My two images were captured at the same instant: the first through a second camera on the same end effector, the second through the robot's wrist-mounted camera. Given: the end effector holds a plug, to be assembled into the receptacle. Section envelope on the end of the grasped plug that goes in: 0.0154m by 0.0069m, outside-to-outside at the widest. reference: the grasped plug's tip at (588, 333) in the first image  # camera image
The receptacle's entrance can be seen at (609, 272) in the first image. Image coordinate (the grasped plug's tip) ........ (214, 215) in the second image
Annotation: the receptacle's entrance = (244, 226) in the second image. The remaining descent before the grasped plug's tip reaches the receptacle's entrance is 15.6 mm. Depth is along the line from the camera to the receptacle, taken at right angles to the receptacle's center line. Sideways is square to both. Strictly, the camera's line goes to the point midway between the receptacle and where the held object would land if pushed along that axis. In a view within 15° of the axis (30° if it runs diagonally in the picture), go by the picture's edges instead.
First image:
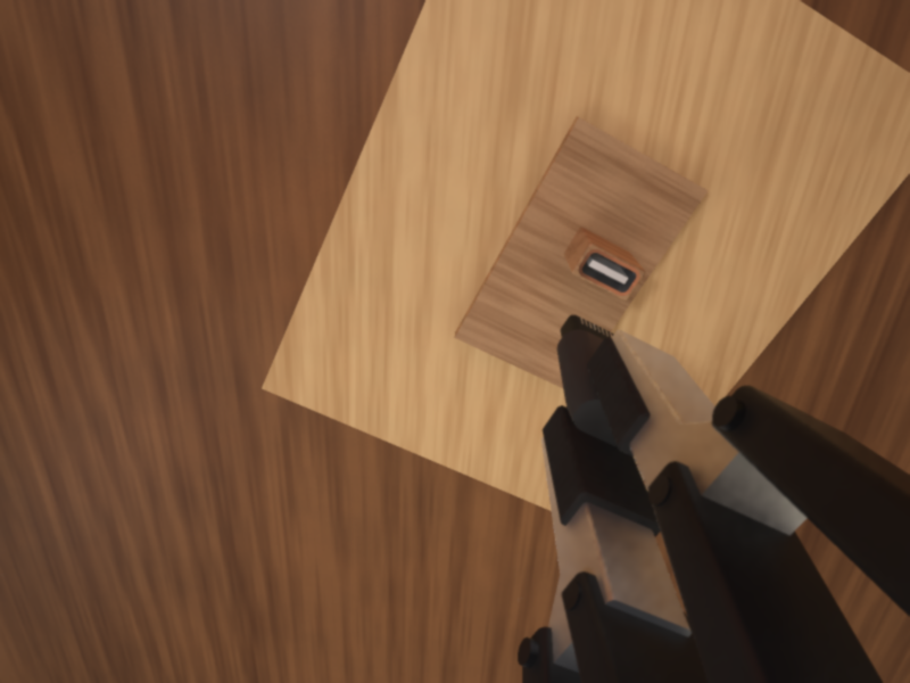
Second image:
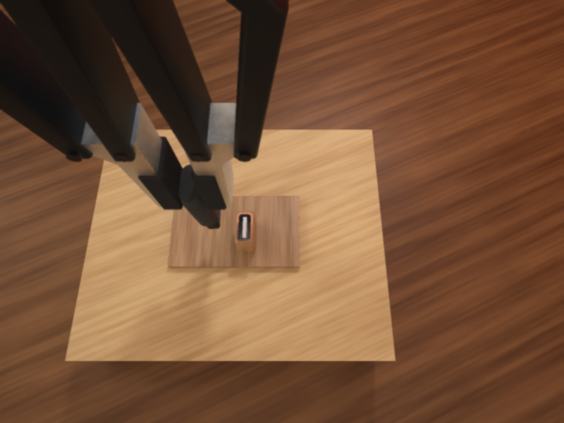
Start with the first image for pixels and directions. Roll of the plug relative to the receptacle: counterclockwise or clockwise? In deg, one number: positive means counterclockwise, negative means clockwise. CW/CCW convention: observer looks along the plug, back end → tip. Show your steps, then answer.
Across its tip, its midline runs from (581, 343) to (595, 324)
Matched to the receptacle, that would run from (581, 343) to (595, 324)
So it's rolled about 0°
Answer: 0
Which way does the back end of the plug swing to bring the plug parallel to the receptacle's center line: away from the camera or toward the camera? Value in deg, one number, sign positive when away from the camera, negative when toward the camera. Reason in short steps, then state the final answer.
Tip at (588, 333)
10 mm back along its center line: (593, 352)
If it were straight, that would be at (595, 349)
The difference has a component of 1.6 px away from the camera
At about 3.38 px/mm, that's 1.6 / 3.38 = 0.5 mm
Its back end leans asin(0.5 / 10) = 3° that way, so its tip points toward the camera
Answer: -3
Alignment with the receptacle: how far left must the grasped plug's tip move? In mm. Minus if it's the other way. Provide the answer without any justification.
-12.9
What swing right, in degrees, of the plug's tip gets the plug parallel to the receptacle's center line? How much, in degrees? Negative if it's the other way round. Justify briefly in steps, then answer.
Tip at (588, 333)
10 mm back along its center line: (593, 352)
If it were straight, that would be at (595, 349)
The difference has a component of 3.1 px left
At about 3.9 px/mm, that's 3.1 / 3.9 = 0.8 mm
Its back end leans asin(0.8 / 10) = 5° that way, so its tip points right
Answer: -5
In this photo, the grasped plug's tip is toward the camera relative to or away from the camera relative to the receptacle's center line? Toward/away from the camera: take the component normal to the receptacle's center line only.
Away
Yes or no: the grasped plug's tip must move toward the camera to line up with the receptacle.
Yes
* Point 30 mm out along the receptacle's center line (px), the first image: (635, 313)
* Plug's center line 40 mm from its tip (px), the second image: (190, 183)
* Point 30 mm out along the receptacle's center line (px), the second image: (238, 207)
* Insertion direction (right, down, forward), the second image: [0.00, 0.36, 0.93]
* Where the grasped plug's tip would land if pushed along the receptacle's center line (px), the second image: (219, 224)
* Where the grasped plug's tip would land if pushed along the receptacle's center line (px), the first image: (578, 311)
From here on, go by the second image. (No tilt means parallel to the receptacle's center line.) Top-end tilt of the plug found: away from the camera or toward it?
The top end is tilted 2° away from the camera.
